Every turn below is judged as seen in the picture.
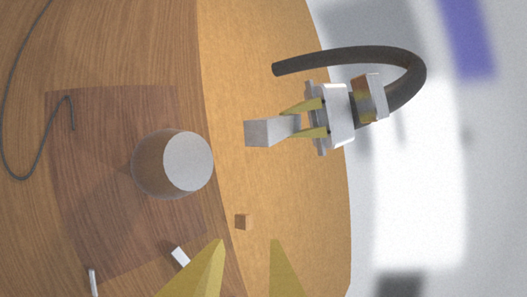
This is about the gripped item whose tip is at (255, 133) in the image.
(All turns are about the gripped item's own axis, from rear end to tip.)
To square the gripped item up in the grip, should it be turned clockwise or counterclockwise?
counterclockwise
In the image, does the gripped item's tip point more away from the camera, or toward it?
toward
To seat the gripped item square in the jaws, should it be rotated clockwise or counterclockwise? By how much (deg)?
9 degrees counterclockwise
